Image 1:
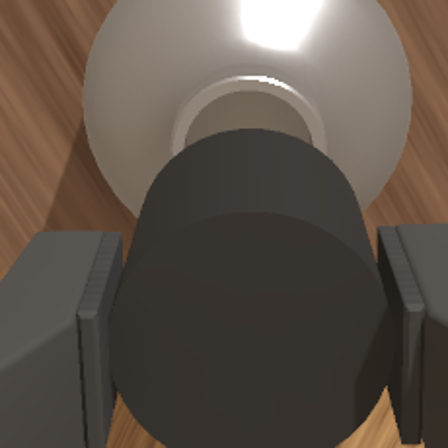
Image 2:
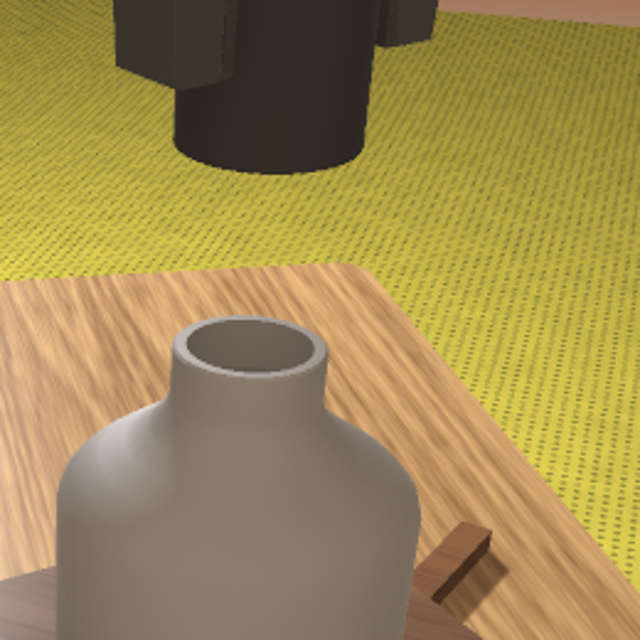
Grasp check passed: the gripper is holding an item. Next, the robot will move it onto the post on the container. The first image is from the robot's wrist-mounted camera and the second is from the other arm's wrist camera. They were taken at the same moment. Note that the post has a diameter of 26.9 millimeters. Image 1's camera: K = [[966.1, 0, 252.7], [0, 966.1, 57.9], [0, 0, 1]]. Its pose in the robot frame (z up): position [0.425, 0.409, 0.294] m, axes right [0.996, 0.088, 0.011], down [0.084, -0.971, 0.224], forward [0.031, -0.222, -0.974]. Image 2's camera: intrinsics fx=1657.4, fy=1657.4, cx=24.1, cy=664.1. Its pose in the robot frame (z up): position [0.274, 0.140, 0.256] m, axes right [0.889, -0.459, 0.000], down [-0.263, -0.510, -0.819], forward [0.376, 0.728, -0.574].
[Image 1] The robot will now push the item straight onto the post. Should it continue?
Yes. It's lined up and straight, so slide it straight on.
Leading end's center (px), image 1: (250, 235)
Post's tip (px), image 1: (248, 152)
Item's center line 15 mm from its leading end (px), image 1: (250, 285)
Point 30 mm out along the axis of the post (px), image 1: (250, 221)
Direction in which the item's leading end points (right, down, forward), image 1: [0.00, -0.22, 0.97]
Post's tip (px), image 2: (250, 345)
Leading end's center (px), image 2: (267, 143)
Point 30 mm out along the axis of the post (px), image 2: (264, 172)
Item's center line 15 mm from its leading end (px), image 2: (275, 46)
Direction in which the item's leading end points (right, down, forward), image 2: [0.01, 0.82, 0.58]
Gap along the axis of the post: 35 mm
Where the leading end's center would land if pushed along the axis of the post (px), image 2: (250, 345)
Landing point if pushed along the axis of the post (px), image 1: (248, 152)
